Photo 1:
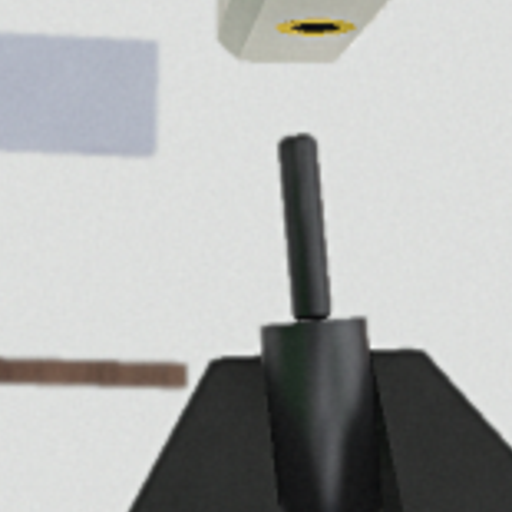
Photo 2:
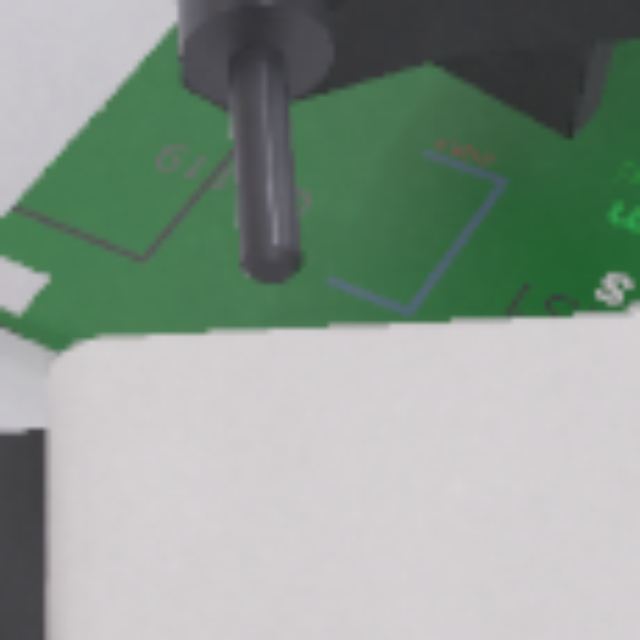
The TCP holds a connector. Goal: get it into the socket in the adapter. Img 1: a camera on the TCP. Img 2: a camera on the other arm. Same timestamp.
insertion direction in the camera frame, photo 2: [0.02, 0.75, -0.66]
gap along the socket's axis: 9 mm
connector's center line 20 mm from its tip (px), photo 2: (254, 35)
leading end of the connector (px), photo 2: (272, 271)
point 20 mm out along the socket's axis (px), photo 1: (313, 243)
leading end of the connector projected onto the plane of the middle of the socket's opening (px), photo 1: (297, 41)
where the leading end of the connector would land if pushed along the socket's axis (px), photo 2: (280, 386)
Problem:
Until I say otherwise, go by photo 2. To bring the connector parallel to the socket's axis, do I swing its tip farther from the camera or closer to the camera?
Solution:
closer
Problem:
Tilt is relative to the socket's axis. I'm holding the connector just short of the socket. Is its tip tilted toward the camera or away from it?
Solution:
Away from the camera.
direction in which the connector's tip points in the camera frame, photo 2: [0.03, 0.81, -0.59]
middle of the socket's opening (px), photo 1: (315, 27)
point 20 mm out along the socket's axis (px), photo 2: (362, 136)
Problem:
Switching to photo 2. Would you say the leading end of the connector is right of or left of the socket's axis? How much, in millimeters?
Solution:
left, 7 mm
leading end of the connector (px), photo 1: (296, 135)
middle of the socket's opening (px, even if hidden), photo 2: (389, 372)
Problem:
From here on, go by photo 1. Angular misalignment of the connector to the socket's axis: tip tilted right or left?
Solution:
left
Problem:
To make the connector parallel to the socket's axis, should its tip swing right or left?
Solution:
right
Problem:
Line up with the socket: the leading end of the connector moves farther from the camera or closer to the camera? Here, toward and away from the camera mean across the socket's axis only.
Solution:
closer
